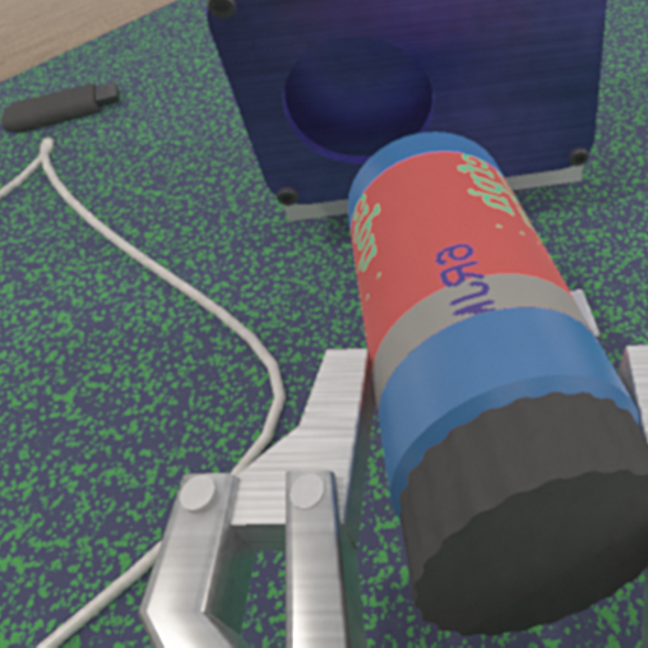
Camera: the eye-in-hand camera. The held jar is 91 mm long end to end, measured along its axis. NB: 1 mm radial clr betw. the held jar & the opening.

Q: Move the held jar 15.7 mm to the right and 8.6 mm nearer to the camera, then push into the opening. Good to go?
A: No. That move goes the wrong way. Swing the held jar's tail end 6° to the left and 8° further from the camera, pivoting on its leading end. Move the held jar 15.7 mm to the left and 8.6 mm nearer to the camera. Then guide it straight in.
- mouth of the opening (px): (360, 105)
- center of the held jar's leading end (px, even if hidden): (426, 199)
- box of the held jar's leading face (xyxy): [355, 136, 493, 254]
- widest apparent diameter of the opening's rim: 151 px
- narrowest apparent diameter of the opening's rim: 126 px
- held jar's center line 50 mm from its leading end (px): (475, 339)
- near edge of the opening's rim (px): (353, 36)
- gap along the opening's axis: 32.4 mm
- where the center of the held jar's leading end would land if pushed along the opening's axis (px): (417, 127)
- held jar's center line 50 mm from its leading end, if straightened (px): (448, 367)
